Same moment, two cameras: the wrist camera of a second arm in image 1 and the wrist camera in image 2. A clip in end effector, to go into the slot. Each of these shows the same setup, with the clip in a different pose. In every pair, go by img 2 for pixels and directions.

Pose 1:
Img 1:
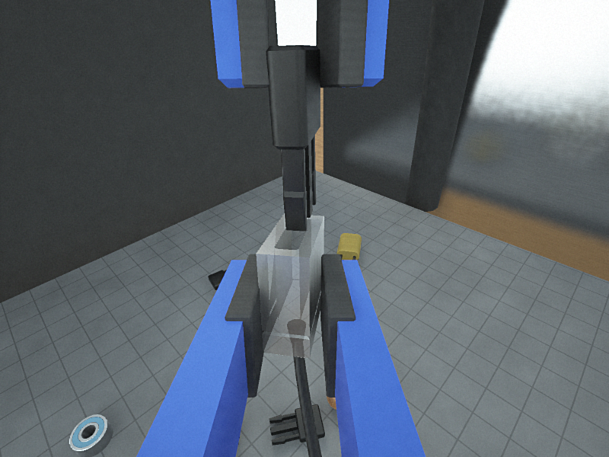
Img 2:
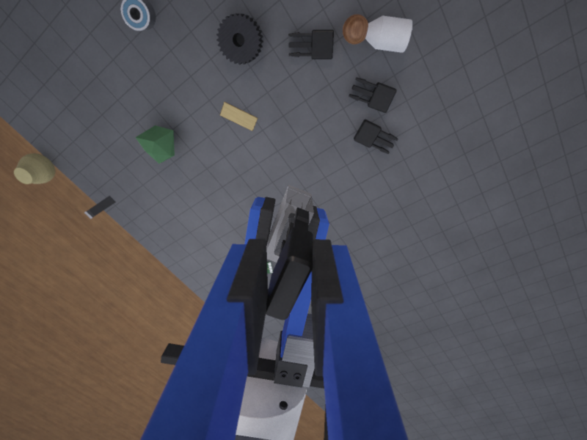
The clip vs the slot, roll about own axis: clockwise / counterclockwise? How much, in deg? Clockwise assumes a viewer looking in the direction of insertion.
0°

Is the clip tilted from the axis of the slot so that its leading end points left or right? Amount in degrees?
right, 2°

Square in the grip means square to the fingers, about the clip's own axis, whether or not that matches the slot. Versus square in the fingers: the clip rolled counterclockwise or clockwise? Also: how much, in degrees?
clockwise, 21°

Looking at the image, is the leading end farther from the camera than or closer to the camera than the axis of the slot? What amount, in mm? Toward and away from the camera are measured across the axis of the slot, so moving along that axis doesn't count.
closer, 5.7 mm
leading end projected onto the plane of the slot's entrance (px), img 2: [295, 225]

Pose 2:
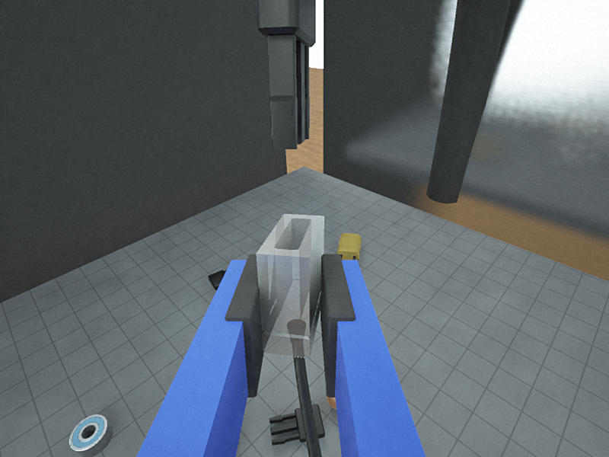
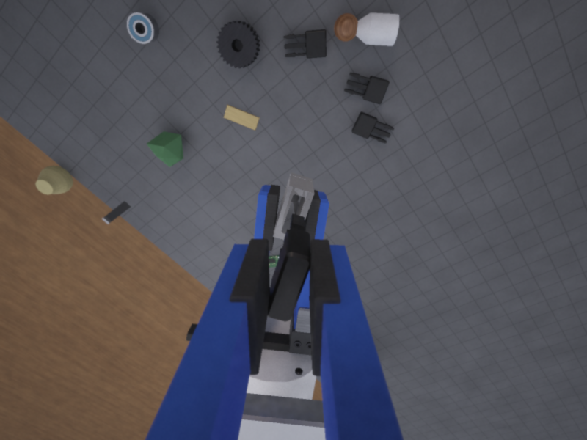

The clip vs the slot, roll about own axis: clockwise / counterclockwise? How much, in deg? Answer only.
0°

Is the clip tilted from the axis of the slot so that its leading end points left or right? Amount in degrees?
0°

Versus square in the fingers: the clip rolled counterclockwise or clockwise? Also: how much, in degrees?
clockwise, 17°

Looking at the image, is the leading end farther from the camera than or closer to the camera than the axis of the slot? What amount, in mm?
farther, 0.1 mm
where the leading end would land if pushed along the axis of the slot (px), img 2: [293, 215]

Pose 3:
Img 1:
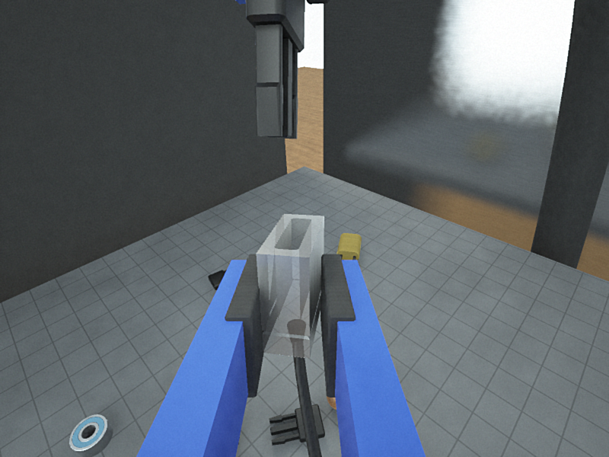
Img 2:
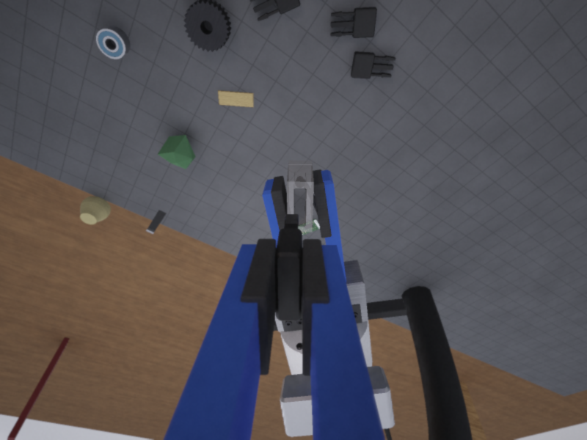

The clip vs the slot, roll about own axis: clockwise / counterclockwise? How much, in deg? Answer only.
0°

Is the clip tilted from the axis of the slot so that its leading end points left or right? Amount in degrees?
0°

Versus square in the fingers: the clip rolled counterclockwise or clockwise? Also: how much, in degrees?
0°

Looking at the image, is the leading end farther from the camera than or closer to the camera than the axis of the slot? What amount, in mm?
closer, 0.1 mm
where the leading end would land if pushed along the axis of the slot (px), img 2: [293, 207]

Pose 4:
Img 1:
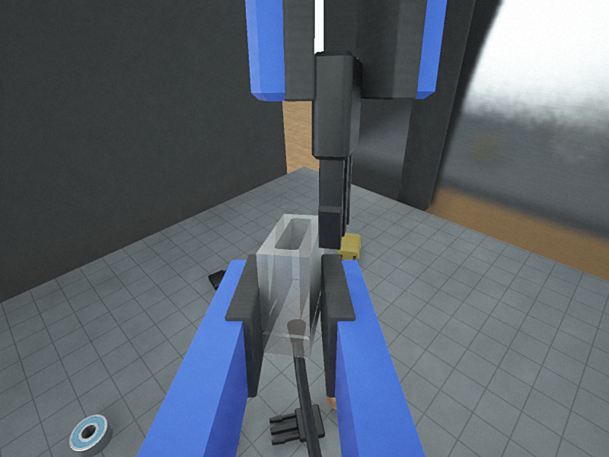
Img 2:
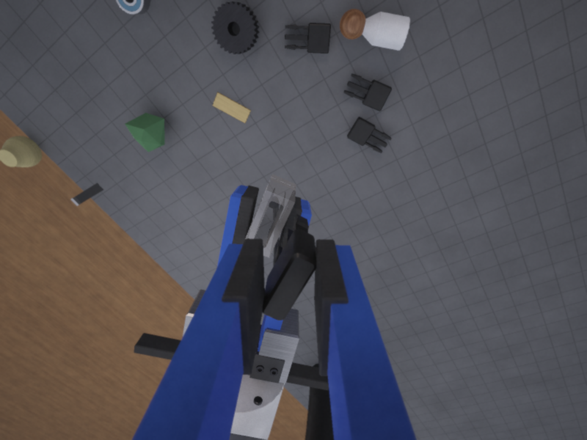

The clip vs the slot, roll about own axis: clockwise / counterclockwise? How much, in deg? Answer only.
clockwise, 4°

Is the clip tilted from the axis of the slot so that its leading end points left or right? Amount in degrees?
0°

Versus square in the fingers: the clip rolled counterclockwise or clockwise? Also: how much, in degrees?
clockwise, 27°

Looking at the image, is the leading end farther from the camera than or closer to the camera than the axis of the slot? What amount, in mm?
farther, 2.7 mm
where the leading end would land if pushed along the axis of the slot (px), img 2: [291, 234]
